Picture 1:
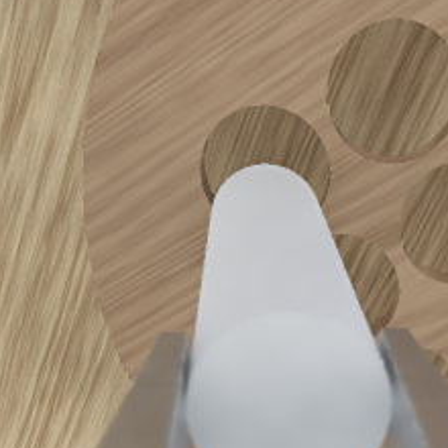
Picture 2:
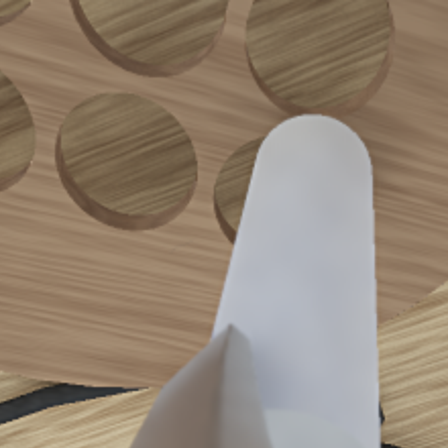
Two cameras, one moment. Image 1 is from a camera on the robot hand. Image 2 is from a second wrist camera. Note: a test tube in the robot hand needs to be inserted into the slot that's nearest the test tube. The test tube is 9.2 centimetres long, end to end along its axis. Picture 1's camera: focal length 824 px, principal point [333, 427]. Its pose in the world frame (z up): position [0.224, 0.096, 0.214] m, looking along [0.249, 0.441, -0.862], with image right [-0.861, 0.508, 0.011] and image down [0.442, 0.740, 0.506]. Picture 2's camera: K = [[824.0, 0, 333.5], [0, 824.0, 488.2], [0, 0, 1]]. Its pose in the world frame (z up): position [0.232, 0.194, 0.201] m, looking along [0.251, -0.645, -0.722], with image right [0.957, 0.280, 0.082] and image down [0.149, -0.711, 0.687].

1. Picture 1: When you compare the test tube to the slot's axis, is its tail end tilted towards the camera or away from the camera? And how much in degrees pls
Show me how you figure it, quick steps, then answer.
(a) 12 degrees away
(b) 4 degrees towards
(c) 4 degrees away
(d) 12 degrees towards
If it were straight, the test tube would be seen about 17° from end-on
It's seen about 13° from end-on
Its tail end leans 17 - 13 = 4° towards the camera, so its leading end points away from the camera
=> b

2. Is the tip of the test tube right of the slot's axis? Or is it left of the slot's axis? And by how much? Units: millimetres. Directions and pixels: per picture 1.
right, 2.2 mm

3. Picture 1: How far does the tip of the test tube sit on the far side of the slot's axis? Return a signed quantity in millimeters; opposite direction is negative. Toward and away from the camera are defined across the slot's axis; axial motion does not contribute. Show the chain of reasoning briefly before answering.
Picture 1: leading end at [266, 219], slot at [265, 173]
Picture 2: leading end at [313, 173], slot at [280, 202]
Let g be the gap along the axis, d the offset away from picture 1's camera, and s the offset to the right in picture 1
s ≈ 2.2 mm
In picture 1 it looks 8.8 mm out along the axis: 0.24 g + 0.97 d - 0.03 s = 8.8
In picture 2 it looks -4.9 mm out along the axis: 0.41 g - 0.4 d - 0.82 s = -4.9
Solving: g = 1.1 mm, d = 8.9 mm
=> +8.9

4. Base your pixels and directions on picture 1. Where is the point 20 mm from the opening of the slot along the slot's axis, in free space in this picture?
[258, 200]

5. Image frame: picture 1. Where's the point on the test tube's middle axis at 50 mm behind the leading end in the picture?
[275, 293]

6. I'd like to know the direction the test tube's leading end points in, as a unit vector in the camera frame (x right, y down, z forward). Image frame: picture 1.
[-0.10, -0.45, 0.89]

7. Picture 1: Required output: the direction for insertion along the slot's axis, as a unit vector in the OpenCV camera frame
[-0.01, -0.51, 0.86]

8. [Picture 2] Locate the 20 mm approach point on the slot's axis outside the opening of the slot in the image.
[284, 250]

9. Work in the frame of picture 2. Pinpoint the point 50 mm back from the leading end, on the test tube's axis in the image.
[299, 302]

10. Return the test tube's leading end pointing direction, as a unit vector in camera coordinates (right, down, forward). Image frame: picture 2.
[0.02, -0.67, 0.74]

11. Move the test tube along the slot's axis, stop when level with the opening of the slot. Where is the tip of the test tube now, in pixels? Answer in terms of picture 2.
[313, 171]

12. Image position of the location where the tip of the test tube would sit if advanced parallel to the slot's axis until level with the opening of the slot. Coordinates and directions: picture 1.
[266, 217]

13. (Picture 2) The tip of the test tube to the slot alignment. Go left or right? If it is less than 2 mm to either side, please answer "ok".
left

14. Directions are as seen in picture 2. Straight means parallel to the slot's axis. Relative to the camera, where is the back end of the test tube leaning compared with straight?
Toward the camera

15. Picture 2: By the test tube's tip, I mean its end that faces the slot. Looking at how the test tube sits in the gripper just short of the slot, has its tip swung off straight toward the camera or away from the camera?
Its tip has swung 2° away from the camera.
